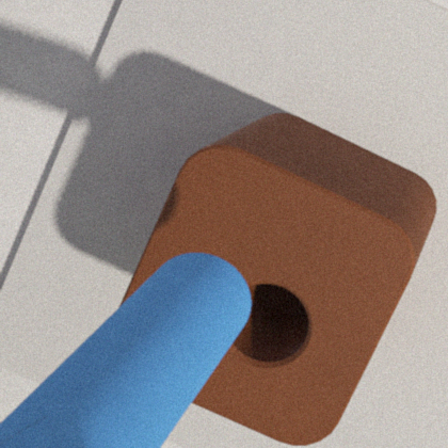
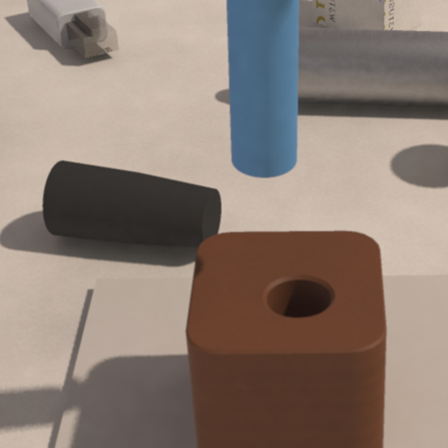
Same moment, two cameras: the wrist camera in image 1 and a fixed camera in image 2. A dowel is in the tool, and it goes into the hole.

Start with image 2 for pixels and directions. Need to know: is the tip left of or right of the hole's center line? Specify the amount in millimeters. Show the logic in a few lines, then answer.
Tip at (264, 159), hole at (298, 295)
Gap along the axis ≈ 23.6 mm
Pushed straight in, it lands at (268, 262)
Its miss has a component of 28.7 px left
Scale that way ≈ 5.14 px/mm
Offset = 28.7 / 5.14 = 5.6 mm
Answer: 5.6 mm left

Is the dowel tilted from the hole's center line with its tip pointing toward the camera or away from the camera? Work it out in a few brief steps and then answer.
If it were straight, the dowel would be seen about 60° from end-on
It's seen about 56° from end-on
Its tail end leans 60 - 56 = 4° toward the camera, so its tip points away from the camera
Answer: away

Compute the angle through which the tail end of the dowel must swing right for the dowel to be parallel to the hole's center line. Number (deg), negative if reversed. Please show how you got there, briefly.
Tip at (264, 159)
30 mm back along its center line: (262, 11)
If it were straight, that would be at (257, 5)
The difference has a component of 5.4 px right
At about 5.88 px/mm, that's 5.4 / 5.88 = 0.9 mm
Its tail end leans asin(0.9 / 30) = 2° that way, so its tip points left
Answer: -2

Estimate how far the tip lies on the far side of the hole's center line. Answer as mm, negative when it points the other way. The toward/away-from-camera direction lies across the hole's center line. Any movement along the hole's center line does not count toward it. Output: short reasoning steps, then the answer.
Image 2: tip at (264, 159), hole at (298, 295)
Image 1: tip at (200, 299), hole at (265, 324)
Let g be the gap along the axis, d the offset away from image 2's camera, and s the offset to the right in image 2
s ≈ -5.6 mm
In image 2 it looks 25.6 mm out along the axis: 0.8 g + 0.59 d + 0.01 s = 25.6
In image 1 it looks 1.9 mm out along the axis: 0.45 g - 0.87 d - 0.21 s = 1.9
Solving: g = 23.7 mm, d = 11.4 mm
Answer: 11.4
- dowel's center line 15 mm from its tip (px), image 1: (149, 359)
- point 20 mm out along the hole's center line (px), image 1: (220, 383)
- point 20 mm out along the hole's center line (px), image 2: (296, 206)
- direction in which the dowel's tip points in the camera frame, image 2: [-0.05, 0.75, 0.66]
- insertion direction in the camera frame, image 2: [-0.01, 0.80, 0.60]
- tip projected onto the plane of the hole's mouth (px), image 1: (258, 243)
